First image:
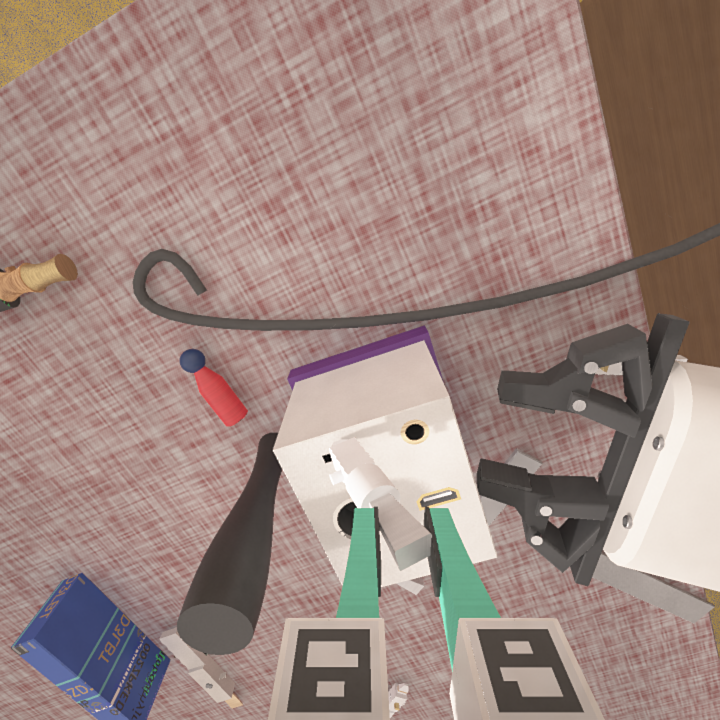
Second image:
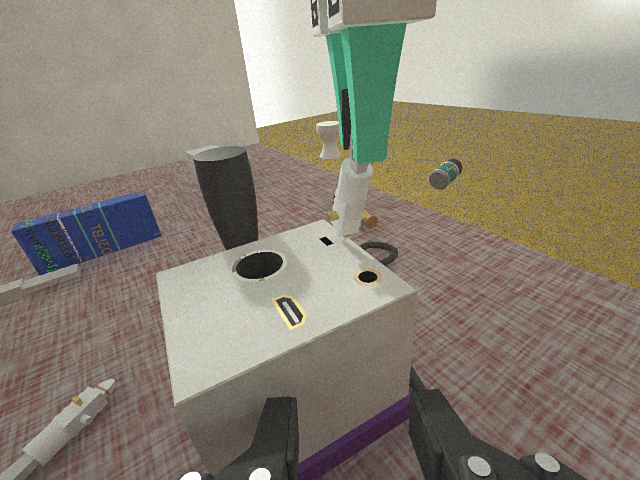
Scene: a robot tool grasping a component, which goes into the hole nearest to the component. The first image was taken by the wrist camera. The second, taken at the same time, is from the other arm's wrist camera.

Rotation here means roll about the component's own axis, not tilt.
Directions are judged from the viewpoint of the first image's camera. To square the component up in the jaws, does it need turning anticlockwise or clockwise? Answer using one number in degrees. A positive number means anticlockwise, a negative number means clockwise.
-14
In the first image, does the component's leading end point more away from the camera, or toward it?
away
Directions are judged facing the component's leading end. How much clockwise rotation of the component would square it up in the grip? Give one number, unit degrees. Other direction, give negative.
-14
